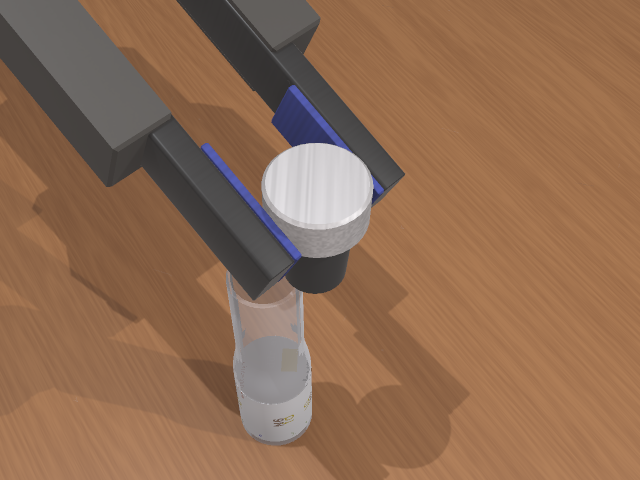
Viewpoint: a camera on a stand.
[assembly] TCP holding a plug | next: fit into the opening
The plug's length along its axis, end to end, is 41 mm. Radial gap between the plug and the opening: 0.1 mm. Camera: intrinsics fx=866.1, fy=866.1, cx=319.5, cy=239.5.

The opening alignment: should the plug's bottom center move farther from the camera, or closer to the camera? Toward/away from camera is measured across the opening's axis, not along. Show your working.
Bottom at (314, 267), opening at (264, 275)
Gap along the axis ≈ 10.2 mm
Pushed straight in, it lands at (314, 285)
Its miss has a component of 13.2 px closer to the camera
Scale that way ≈ 2.57 px/mm
Offset = 13.2 / 2.57 = 5.1 mm
=> Farther

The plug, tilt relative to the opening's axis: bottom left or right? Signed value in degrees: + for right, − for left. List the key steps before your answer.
Bottom at (314, 267)
30 mm back along its center line: (316, 207)
If it were straight, that would be at (313, 205)
The difference has a component of 2.5 px right
At about 3.56 px/mm, that's 2.5 / 3.56 = 0.7 mm
Its back end leans asin(0.7 / 30) = 1° that way, so its bottom points left
=> -1

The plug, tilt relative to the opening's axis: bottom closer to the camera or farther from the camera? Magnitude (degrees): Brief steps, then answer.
If it were straight, the plug would be seen about 36° from end-on
It's seen about 34° from end-on
Its back end leans 36 - 34 = 2° closer to the camera, so its bottom points farther from the camera
=> Farther, 2°

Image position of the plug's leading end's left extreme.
(283, 268)

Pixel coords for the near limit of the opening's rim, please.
(264, 303)

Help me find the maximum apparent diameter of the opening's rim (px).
68 px

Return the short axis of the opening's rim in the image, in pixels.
55 px

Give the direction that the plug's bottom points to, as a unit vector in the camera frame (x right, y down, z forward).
[-0.02, 0.58, 0.81]
